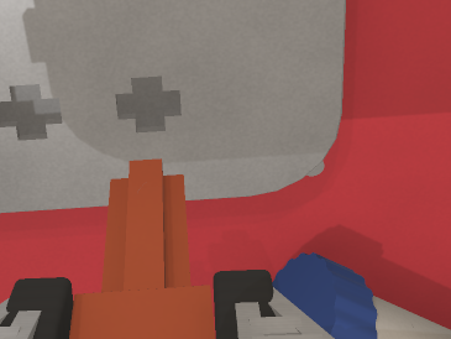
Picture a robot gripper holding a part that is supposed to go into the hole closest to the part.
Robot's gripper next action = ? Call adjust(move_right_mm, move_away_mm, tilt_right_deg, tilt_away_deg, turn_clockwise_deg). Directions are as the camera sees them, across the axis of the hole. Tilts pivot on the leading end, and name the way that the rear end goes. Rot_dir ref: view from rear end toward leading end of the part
adjust(0.0, -0.1, 0, 0, 0)

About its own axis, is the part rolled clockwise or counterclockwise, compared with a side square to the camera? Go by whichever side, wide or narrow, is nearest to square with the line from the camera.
counterclockwise

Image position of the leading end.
[148, 188]

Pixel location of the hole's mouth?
[148, 104]

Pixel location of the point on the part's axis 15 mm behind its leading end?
[147, 254]

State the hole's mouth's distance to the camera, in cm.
14.9 cm

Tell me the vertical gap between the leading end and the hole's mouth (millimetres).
25.5 mm

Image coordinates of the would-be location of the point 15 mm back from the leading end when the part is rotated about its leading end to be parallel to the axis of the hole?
[147, 254]

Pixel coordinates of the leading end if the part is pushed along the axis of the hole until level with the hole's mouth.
[148, 105]
